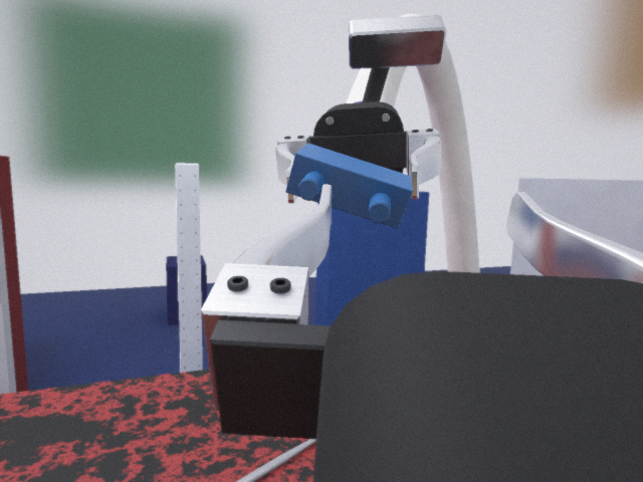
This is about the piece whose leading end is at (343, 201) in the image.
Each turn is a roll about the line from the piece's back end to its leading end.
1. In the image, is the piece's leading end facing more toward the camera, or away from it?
Toward
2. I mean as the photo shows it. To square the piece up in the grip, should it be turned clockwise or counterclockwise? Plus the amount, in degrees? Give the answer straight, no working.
20° counterclockwise
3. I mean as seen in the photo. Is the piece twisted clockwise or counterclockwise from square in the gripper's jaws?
Clockwise
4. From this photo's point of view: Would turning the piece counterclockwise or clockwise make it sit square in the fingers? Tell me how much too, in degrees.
20° counterclockwise
